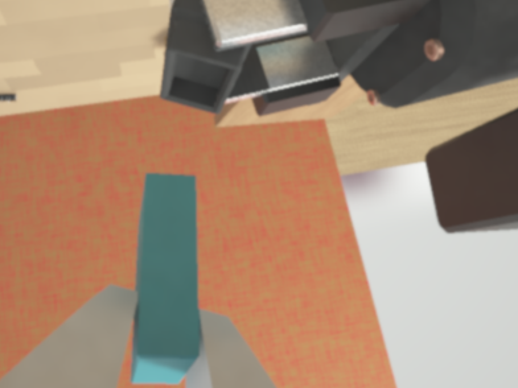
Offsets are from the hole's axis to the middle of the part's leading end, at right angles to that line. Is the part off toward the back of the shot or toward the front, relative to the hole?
Toward the front

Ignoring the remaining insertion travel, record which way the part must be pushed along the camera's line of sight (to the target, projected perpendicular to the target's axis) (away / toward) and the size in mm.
Away, 7.8 mm

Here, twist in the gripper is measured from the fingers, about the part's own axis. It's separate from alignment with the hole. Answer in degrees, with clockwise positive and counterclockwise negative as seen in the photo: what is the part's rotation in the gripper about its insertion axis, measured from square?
-2°

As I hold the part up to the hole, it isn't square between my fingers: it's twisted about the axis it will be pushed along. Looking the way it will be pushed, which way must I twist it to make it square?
Clockwise

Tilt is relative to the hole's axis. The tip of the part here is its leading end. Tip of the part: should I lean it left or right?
Right.

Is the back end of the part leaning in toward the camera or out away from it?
toward

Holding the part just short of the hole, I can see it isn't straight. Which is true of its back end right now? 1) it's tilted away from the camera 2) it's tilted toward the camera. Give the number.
2

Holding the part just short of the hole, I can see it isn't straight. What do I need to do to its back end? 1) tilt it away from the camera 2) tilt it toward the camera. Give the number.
1
